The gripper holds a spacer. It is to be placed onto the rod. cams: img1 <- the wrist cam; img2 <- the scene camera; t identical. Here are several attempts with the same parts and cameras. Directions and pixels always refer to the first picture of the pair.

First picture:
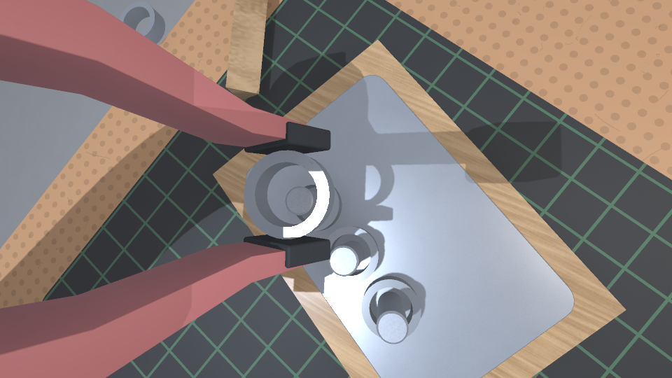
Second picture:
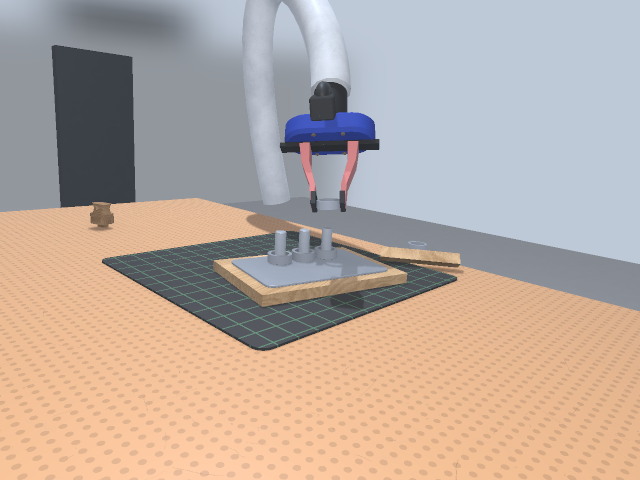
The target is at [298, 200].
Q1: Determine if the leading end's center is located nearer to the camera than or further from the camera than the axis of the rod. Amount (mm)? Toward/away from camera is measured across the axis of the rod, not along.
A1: 5.5 mm nearer
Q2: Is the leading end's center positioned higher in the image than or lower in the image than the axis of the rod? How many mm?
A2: 1.7 mm higher
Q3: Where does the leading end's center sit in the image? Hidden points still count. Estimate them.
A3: [295, 194]
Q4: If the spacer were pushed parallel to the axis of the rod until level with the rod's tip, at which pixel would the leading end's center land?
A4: [312, 200]
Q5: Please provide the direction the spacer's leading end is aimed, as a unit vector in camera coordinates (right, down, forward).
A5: [0.16, 0.02, 0.99]

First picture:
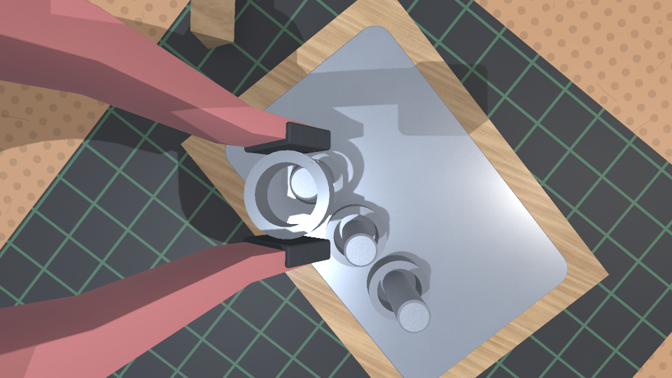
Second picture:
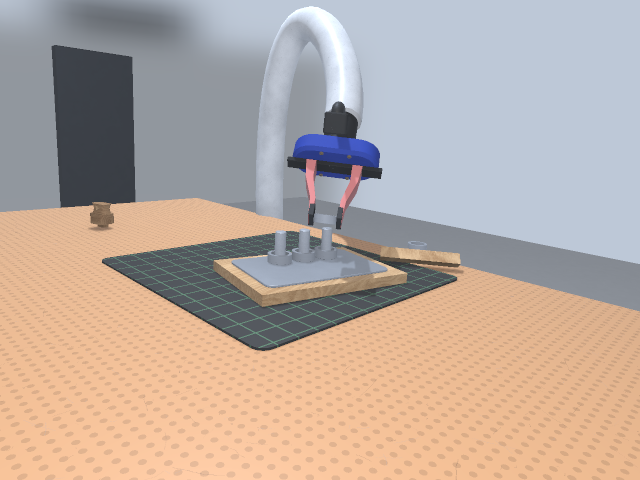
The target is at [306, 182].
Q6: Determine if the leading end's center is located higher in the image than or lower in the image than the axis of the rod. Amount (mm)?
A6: 3.9 mm lower
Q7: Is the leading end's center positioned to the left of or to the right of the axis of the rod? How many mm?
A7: 3.3 mm left
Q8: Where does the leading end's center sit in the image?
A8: [295, 194]
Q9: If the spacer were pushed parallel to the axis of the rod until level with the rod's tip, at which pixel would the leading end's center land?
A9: [296, 193]
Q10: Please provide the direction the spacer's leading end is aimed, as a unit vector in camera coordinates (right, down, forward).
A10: [0.16, 0.02, 0.99]

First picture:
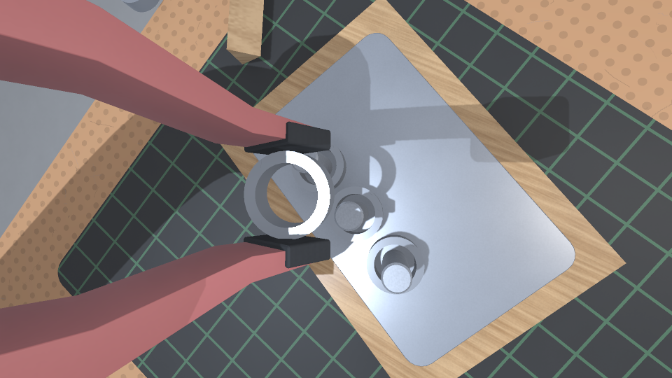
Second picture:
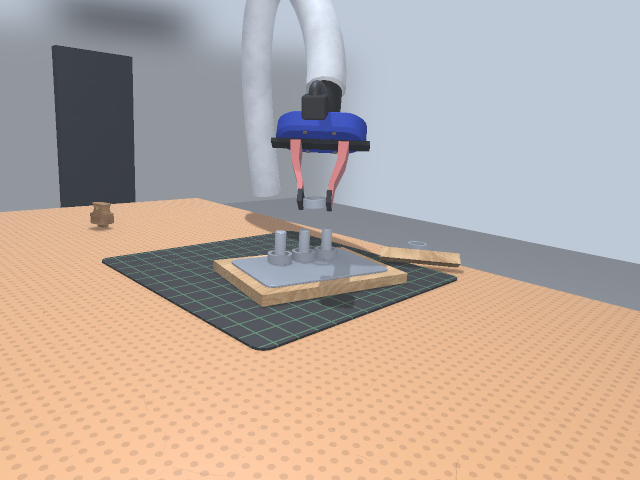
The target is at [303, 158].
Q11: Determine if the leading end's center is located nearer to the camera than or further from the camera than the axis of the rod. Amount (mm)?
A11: 8.7 mm nearer
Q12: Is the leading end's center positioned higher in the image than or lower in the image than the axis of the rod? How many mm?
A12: 13.5 mm lower
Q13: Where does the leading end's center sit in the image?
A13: [295, 193]
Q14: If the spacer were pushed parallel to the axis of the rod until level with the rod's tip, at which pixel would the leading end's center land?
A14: [312, 195]
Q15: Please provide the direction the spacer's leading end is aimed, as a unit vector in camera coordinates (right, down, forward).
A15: [0.14, -0.05, 0.99]

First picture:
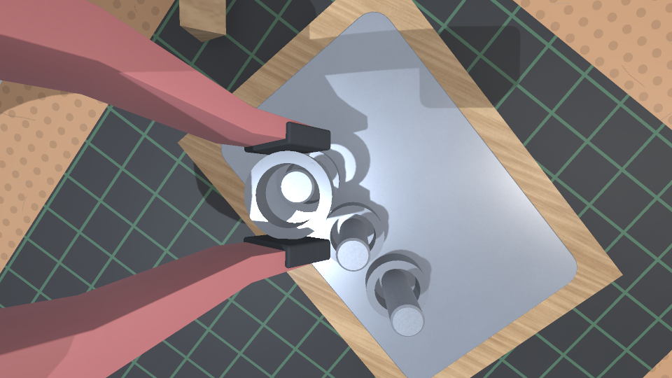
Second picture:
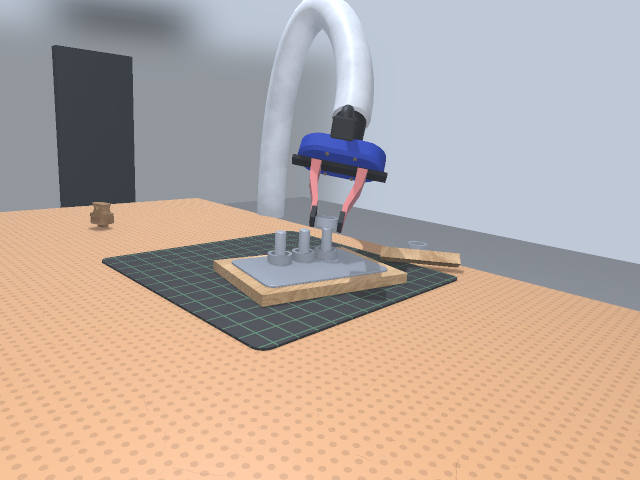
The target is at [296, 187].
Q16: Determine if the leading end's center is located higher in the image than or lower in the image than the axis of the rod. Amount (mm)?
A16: 1.9 mm lower
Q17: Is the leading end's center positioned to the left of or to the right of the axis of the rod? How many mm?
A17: 0.2 mm left
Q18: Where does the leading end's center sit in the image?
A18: [294, 193]
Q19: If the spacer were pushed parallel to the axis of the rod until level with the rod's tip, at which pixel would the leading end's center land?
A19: [296, 192]
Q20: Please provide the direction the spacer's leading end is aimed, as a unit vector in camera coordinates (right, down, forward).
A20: [0.08, -0.05, 1.00]

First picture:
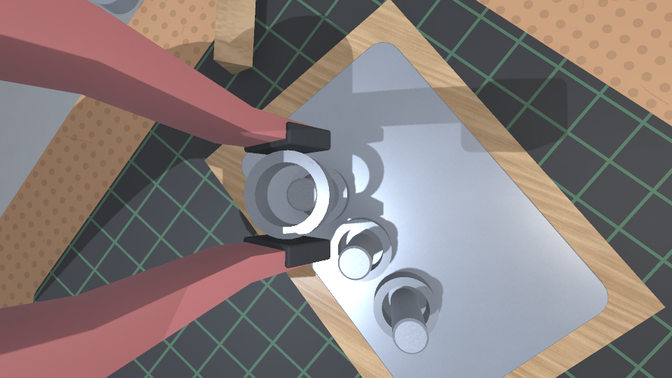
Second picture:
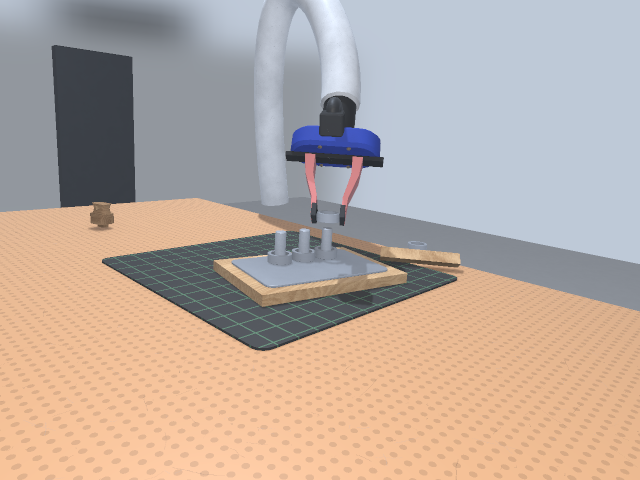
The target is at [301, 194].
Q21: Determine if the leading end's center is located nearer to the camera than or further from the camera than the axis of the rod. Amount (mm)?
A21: 0.0 mm
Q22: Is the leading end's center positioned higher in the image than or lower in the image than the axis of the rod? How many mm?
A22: 0.0 mm
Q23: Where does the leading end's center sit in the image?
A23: [295, 194]
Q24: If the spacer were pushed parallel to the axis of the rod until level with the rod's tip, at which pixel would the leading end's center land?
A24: [301, 194]
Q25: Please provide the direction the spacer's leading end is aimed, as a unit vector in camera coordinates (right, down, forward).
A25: [0.16, 0.02, 0.99]

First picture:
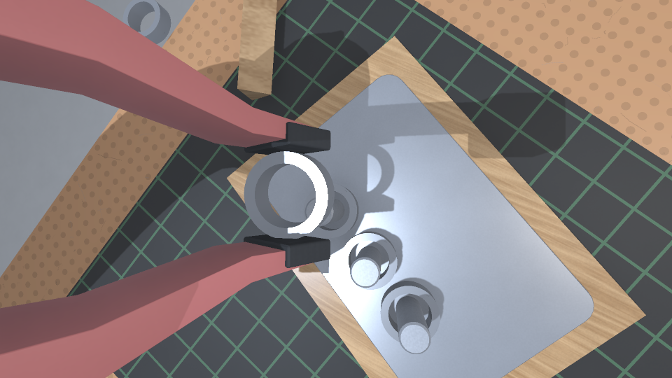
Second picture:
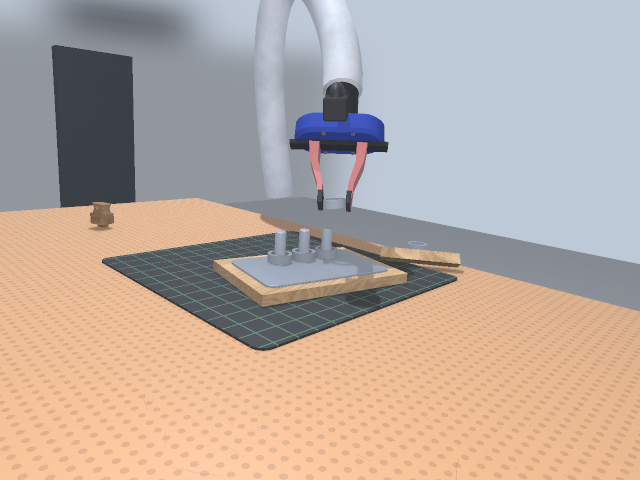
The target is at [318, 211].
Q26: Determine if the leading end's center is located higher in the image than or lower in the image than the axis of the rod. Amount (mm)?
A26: 6.7 mm higher
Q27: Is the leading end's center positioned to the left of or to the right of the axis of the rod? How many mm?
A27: 2.4 mm left
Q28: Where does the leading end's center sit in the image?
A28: [295, 193]
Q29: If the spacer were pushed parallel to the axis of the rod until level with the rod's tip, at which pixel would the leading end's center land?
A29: [313, 195]
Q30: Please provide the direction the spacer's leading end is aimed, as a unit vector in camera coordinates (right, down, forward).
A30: [0.20, -0.07, 0.98]
